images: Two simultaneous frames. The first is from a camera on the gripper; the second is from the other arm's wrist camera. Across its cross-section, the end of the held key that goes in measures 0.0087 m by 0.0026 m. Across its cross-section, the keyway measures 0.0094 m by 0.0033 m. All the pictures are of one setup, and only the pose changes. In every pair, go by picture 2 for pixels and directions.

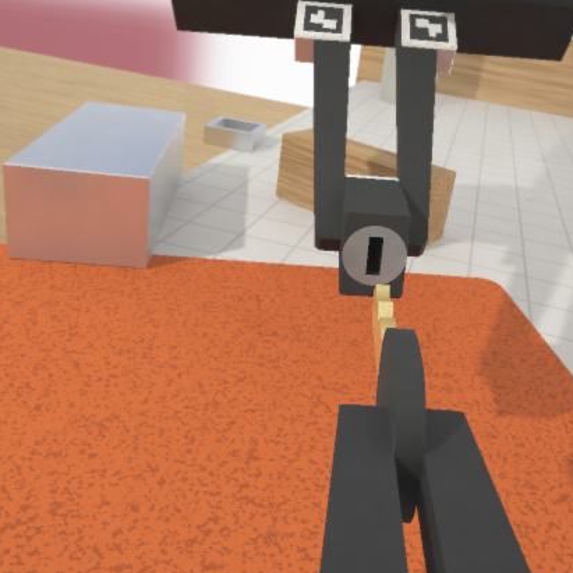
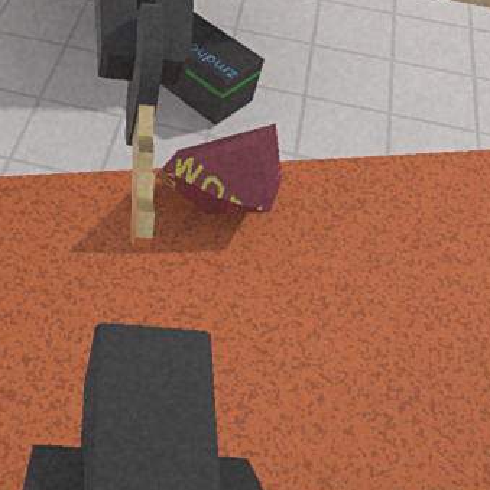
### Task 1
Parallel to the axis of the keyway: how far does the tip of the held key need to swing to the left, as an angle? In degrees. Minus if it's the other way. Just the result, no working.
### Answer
0
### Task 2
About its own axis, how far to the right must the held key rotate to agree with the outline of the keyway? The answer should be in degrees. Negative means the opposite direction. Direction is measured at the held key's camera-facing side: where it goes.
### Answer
0
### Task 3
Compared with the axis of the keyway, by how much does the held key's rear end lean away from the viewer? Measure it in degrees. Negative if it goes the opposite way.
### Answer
0
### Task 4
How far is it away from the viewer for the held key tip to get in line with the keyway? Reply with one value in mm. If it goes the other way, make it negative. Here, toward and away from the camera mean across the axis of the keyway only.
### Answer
0.0
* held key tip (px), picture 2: (142, 242)
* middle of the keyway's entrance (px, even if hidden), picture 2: (142, 359)
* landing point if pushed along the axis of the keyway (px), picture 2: (142, 359)

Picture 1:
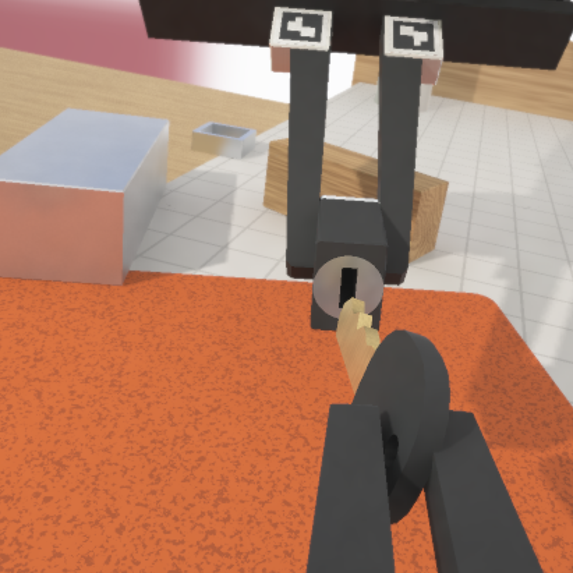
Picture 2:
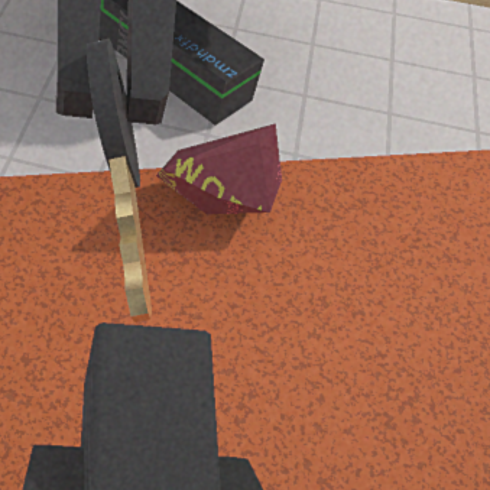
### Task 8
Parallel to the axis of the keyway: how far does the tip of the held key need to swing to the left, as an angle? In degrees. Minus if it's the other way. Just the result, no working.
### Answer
7
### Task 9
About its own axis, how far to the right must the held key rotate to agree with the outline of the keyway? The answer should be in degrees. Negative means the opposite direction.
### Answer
19
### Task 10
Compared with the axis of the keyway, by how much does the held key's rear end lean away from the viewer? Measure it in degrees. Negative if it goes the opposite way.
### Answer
-6
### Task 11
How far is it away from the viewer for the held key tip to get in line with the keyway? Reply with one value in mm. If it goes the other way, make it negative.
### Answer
-1.4
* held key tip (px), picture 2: (141, 318)
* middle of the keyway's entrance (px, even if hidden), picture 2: (142, 359)
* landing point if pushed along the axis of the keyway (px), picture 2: (140, 363)

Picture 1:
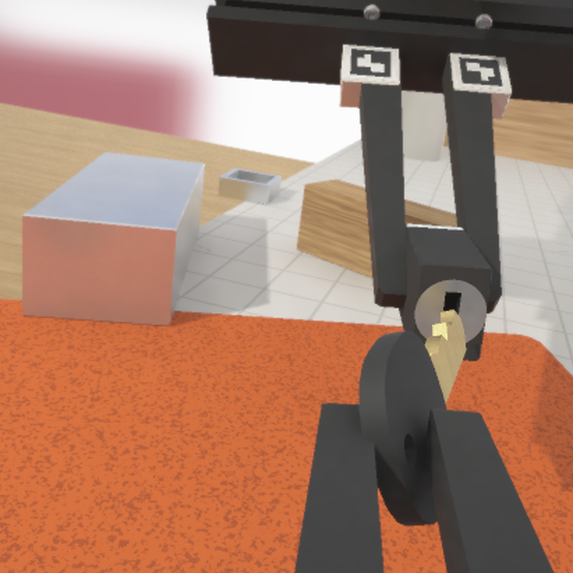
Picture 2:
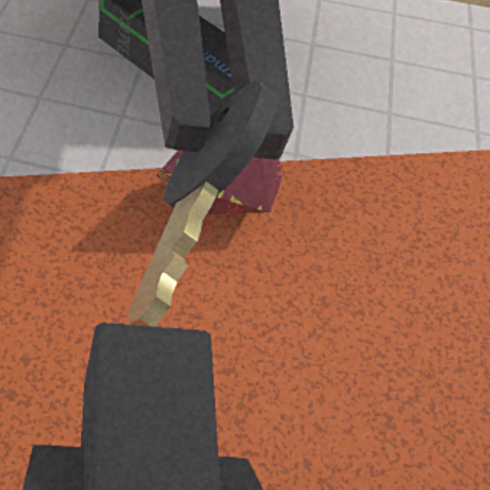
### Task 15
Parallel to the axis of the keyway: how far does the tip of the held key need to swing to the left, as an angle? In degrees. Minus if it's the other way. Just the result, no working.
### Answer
-20
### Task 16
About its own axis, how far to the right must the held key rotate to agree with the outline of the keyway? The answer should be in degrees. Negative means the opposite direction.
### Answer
-24
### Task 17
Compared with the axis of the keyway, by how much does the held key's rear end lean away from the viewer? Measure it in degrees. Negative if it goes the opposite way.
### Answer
2
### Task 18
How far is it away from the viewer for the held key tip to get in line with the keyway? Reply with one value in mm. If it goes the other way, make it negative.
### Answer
0.0
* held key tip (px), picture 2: (142, 325)
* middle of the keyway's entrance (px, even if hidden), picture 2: (142, 359)
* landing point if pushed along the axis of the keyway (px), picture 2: (141, 359)
